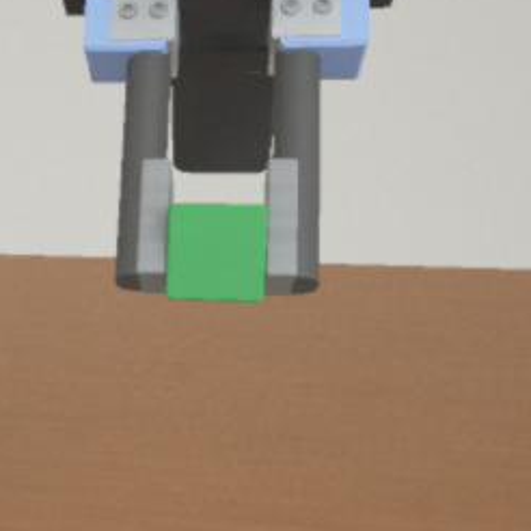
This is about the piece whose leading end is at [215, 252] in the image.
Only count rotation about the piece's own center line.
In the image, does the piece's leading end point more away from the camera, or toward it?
toward
